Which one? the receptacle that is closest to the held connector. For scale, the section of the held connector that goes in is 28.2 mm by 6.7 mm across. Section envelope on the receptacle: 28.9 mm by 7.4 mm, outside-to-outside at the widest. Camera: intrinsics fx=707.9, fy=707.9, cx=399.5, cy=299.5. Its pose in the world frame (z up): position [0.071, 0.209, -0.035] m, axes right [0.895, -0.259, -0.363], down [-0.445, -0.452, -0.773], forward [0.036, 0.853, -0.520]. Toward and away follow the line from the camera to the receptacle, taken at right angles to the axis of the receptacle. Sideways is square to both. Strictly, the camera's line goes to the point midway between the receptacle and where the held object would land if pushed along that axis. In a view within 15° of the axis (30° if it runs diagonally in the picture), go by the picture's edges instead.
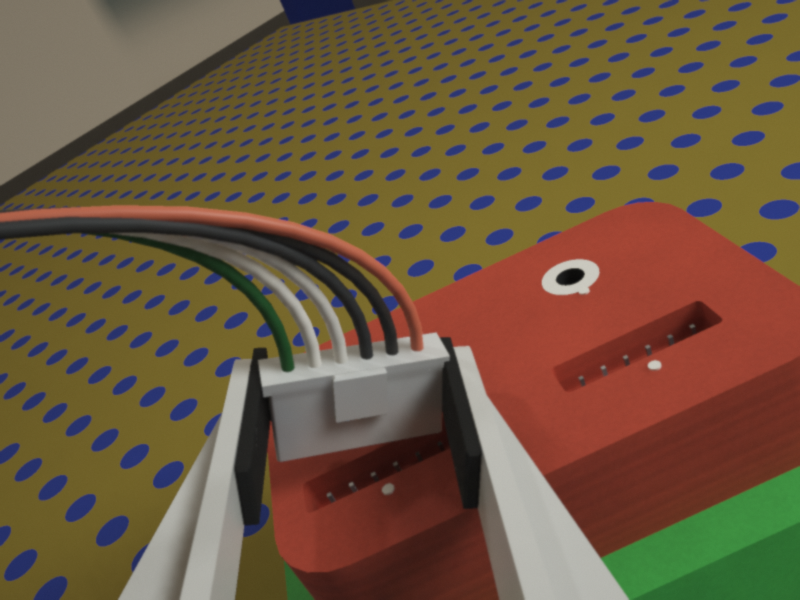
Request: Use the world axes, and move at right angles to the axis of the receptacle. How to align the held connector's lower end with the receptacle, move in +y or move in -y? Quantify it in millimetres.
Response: 3.2 mm -y
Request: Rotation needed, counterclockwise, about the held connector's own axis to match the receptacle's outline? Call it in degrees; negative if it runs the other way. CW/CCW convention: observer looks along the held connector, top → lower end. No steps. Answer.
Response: -2
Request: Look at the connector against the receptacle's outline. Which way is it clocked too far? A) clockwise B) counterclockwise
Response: B
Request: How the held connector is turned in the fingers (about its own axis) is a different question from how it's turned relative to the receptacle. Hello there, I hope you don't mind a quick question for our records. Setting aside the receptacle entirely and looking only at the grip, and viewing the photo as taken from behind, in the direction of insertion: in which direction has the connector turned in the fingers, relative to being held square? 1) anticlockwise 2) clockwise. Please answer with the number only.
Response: 1
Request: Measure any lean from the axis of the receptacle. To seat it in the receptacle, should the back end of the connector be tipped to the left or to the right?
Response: left
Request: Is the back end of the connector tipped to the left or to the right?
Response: right
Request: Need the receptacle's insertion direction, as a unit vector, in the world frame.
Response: [0.00, 0.00, -1.00]
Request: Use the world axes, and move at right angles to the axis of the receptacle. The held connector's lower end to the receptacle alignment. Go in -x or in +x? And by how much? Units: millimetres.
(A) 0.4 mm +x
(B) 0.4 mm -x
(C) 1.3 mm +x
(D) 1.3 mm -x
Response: C
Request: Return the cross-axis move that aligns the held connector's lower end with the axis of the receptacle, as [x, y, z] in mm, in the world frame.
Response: [1.3, -3.2, 0.0]
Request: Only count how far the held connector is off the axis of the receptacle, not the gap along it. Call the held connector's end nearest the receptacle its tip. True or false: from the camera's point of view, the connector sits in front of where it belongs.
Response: False
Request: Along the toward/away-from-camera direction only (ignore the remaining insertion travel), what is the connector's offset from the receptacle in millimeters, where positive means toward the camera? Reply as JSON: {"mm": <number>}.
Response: {"mm": -3.3}
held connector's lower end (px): (358, 435)
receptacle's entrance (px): (381, 463)
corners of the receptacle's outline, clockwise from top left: (302, 483), (451, 414), (464, 441), (306, 514)
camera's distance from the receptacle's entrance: 12.4 cm
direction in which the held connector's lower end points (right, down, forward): [0.01, 0.86, 0.50]
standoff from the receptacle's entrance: 5.2 mm
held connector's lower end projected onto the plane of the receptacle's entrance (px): (369, 454)
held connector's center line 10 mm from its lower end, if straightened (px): (334, 393)
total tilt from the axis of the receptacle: 21°
